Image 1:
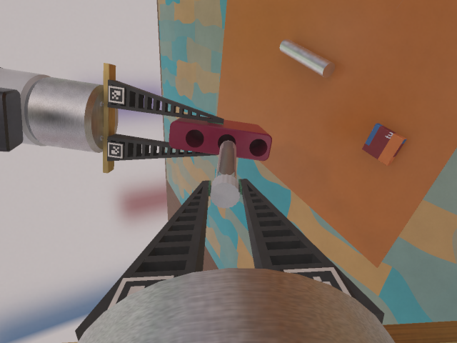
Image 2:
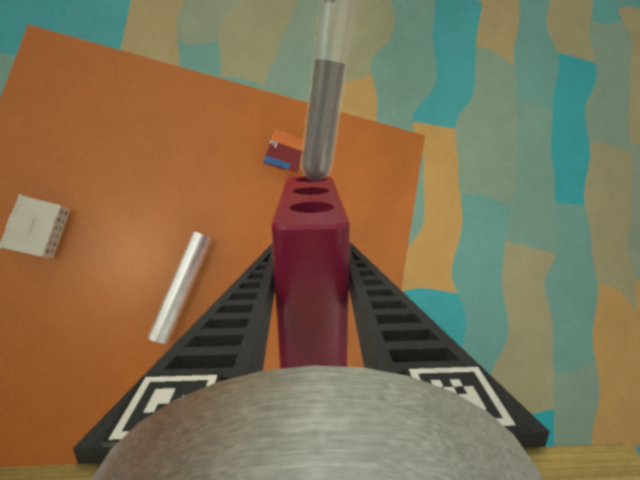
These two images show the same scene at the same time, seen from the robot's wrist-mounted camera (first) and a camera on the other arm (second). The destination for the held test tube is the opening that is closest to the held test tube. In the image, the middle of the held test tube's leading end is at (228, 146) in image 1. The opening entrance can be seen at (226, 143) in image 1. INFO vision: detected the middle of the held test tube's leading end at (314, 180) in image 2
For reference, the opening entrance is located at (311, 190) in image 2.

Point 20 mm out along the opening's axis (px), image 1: (227, 147)
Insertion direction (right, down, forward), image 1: [-0.02, -0.29, 0.96]
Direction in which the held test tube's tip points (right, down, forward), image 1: [0.02, -0.43, 0.90]
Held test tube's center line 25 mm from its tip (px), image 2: (321, 125)
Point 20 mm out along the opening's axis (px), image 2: (310, 147)
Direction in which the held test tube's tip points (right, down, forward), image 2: [-0.14, 0.93, 0.35]
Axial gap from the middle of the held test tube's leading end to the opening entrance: 5 mm
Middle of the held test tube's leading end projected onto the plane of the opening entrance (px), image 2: (314, 190)
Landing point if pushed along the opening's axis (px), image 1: (228, 145)
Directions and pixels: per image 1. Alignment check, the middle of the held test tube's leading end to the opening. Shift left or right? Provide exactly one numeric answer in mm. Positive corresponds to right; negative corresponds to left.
-1
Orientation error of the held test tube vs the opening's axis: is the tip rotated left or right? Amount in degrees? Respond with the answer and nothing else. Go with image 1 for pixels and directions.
3° right
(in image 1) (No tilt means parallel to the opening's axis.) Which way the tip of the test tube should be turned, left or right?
It should be turned to the left.
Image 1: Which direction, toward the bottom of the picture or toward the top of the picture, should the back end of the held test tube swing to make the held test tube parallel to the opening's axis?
Up
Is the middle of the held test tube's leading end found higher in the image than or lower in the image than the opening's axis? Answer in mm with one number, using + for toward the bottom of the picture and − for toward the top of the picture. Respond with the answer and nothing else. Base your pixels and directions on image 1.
2
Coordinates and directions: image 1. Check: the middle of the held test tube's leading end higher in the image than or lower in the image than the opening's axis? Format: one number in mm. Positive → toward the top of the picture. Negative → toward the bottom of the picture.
-2
